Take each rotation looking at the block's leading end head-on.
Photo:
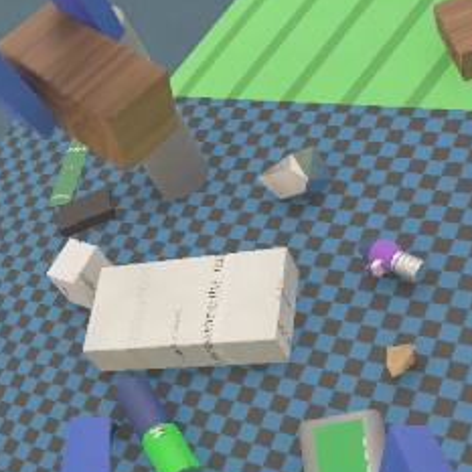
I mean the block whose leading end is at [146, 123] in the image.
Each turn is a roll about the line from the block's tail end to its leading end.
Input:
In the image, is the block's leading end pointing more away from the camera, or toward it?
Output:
toward

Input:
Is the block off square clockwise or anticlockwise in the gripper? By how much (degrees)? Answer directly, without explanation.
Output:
clockwise, 17°
